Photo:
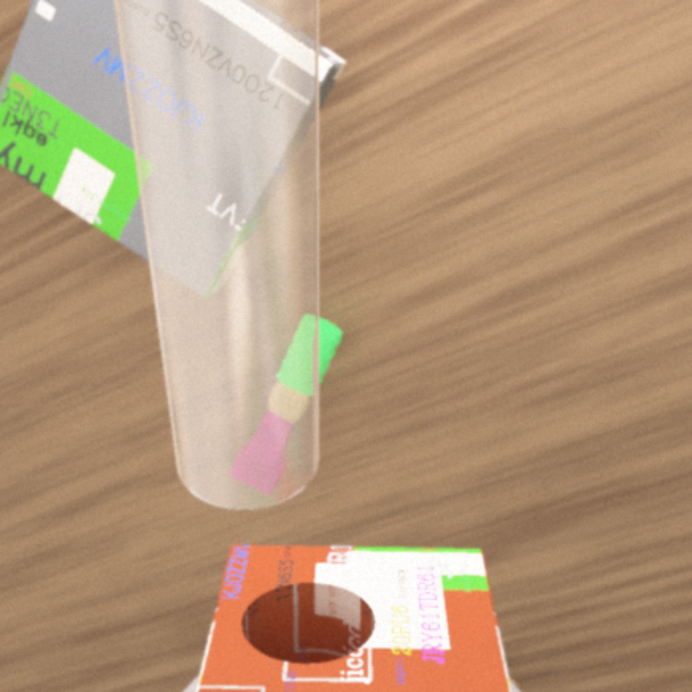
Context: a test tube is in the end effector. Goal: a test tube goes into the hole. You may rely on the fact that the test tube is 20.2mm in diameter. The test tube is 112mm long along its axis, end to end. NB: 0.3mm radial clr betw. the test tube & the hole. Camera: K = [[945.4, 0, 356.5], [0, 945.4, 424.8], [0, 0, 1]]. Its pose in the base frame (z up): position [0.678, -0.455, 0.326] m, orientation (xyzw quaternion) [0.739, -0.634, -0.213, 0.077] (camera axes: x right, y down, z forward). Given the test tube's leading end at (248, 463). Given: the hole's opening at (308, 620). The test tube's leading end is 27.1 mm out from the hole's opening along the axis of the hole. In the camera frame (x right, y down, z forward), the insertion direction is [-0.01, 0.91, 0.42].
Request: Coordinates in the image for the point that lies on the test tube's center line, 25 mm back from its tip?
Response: (239, 319)
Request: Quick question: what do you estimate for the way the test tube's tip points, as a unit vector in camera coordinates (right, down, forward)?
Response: [-0.03, 0.76, 0.65]
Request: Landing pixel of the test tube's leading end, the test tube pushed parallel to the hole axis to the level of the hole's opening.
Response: (254, 618)
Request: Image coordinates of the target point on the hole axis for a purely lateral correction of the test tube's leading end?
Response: (307, 465)
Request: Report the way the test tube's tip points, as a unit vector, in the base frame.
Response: [-0.96, -0.01, -0.29]
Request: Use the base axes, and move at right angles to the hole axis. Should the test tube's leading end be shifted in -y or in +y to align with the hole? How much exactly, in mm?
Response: 8.3 mm -y
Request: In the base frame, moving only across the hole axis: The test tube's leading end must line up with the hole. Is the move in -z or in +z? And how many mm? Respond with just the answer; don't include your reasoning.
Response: 1.5 mm -z
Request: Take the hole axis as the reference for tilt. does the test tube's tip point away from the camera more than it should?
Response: yes
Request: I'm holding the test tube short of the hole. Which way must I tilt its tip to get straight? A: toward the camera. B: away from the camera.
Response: A
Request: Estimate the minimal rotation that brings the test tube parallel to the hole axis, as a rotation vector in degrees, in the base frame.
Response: [-1, 15, 4]
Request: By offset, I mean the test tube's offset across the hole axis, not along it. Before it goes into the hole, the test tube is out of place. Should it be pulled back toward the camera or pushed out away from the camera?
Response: Pulled back
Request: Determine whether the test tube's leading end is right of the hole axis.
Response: No
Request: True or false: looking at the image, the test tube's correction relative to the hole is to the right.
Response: True
